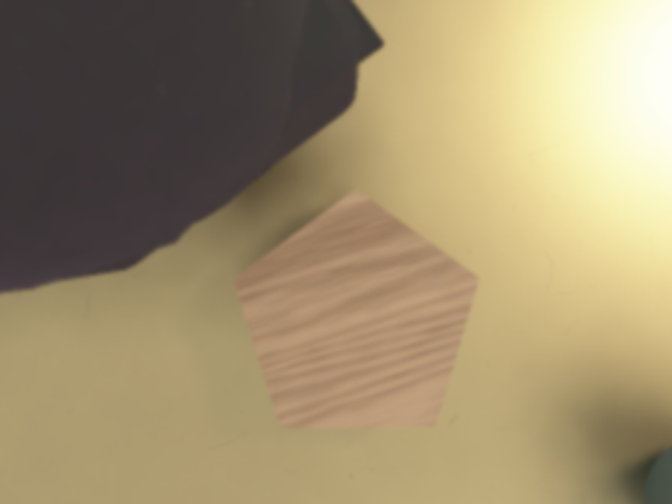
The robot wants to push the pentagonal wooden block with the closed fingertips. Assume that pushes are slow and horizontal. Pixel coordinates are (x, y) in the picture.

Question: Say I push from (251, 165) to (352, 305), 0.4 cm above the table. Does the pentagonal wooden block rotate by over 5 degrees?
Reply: No.

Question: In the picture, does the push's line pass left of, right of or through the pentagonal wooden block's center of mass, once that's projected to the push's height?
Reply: Through it

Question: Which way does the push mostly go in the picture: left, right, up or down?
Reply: down
